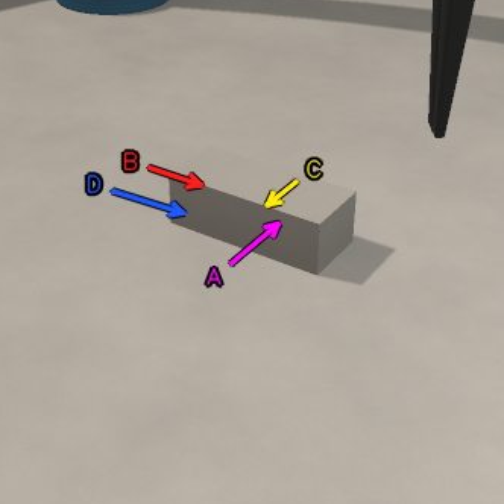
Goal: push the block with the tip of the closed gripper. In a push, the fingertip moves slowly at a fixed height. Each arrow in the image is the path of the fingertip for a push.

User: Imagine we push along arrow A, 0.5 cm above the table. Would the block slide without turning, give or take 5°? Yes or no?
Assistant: No
